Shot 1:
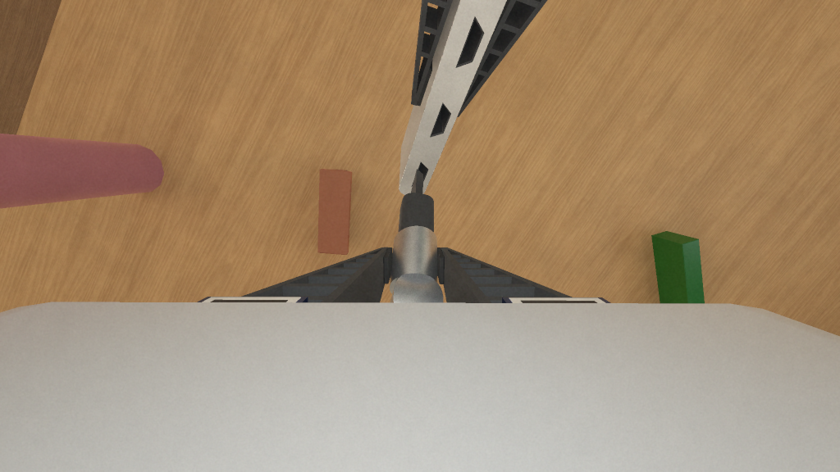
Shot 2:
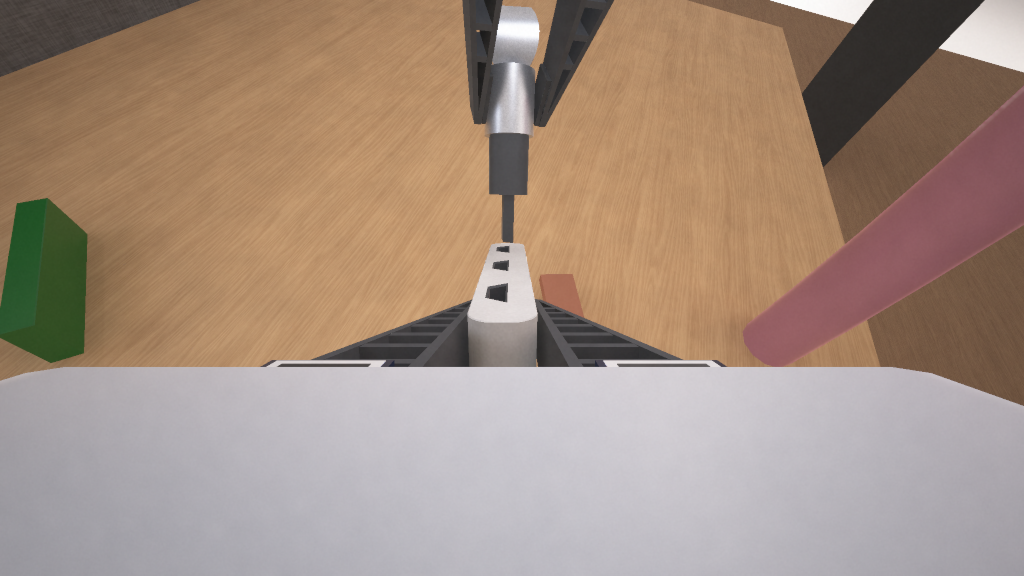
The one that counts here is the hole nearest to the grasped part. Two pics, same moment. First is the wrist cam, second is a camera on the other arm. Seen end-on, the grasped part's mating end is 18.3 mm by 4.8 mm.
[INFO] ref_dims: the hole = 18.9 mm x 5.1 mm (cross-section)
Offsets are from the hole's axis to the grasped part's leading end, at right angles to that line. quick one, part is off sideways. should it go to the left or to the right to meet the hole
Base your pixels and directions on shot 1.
to the right
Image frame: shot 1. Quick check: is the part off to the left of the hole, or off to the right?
It's off to the left.
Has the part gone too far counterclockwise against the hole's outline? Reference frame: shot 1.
Yes
